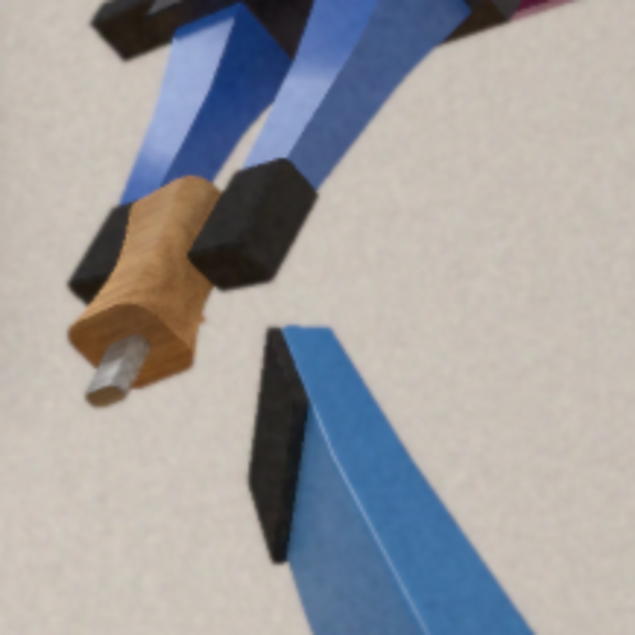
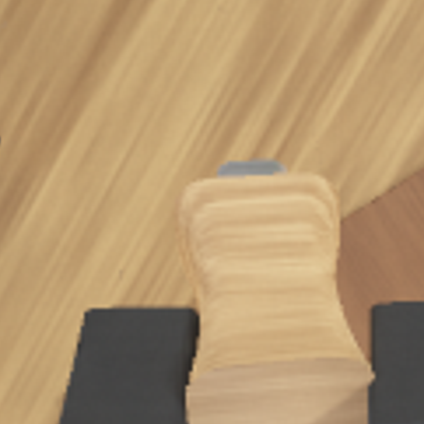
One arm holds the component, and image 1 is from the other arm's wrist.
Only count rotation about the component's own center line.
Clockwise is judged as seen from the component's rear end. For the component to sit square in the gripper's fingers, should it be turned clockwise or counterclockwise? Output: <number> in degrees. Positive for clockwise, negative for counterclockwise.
-4
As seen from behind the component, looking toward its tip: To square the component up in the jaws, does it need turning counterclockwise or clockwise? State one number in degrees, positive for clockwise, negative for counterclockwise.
-4
